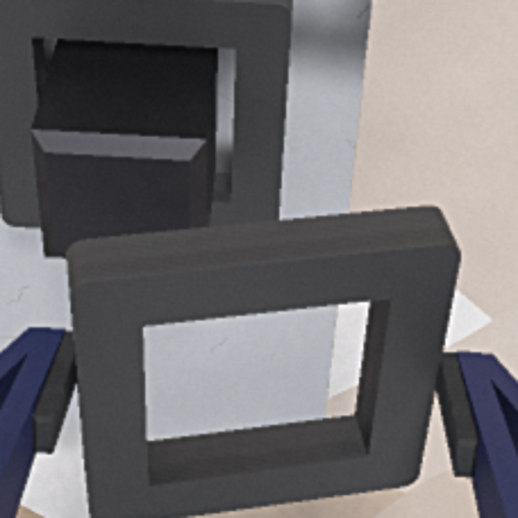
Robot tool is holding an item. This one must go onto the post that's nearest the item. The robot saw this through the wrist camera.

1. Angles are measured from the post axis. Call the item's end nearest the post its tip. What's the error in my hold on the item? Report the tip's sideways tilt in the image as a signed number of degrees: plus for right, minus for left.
-13.3°
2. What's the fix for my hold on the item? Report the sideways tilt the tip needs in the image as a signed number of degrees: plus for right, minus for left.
13.3°
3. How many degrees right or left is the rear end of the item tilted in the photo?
13.3° right.
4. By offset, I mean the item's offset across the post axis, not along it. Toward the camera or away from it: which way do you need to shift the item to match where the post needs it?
Toward
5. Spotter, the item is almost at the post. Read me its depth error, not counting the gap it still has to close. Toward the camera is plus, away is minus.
-1.0 mm
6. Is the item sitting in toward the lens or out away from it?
out
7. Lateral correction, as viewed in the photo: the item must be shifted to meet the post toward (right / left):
Left
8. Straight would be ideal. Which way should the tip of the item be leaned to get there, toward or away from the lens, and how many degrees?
Toward the lens, 2.2°
